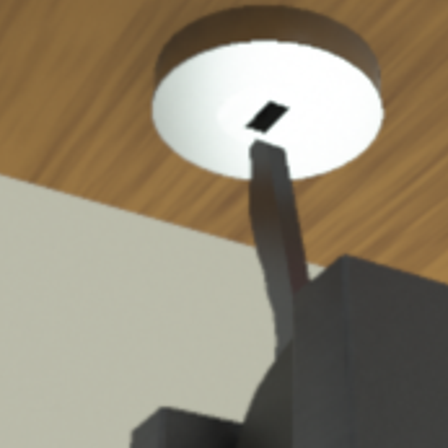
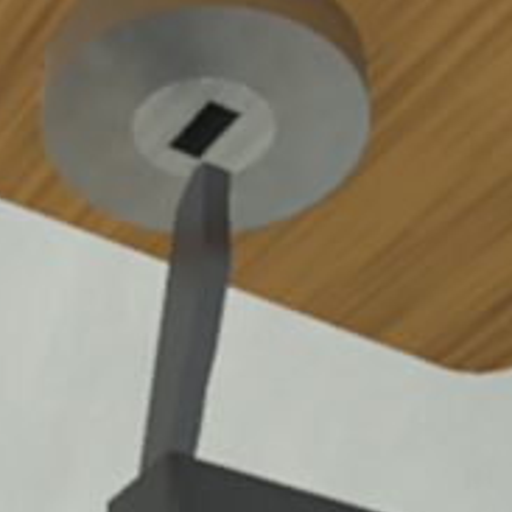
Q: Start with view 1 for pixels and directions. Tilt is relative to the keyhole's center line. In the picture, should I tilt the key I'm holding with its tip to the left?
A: No

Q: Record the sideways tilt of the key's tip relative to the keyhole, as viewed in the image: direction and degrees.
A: Left, 7°

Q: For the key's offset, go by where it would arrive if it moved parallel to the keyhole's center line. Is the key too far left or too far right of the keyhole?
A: left

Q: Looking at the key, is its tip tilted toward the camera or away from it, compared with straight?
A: away

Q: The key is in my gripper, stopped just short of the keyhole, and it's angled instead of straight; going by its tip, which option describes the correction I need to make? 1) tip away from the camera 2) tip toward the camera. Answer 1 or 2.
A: 2
